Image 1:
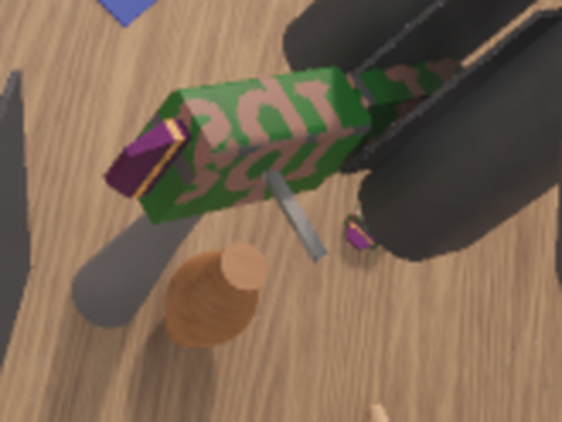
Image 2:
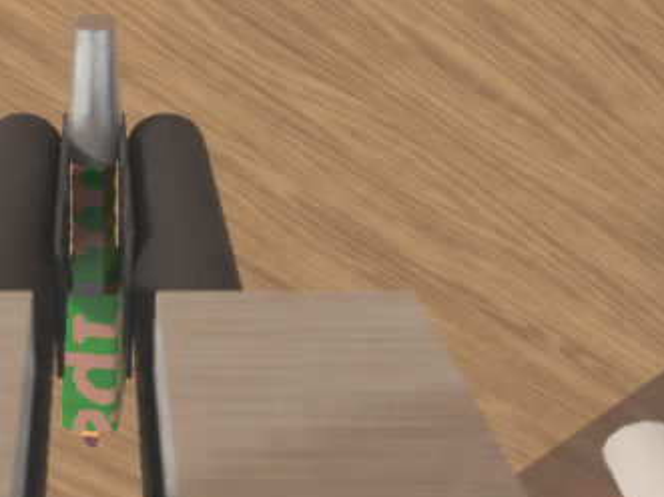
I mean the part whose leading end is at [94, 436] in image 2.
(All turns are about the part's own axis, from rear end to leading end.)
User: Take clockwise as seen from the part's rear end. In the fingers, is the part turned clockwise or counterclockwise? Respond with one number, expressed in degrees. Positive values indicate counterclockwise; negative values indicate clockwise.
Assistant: -8
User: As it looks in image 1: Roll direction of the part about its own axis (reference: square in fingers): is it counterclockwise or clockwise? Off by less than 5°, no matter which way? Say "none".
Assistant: Counterclockwise
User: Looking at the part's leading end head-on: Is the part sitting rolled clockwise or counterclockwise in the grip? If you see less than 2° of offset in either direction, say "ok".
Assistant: Counterclockwise
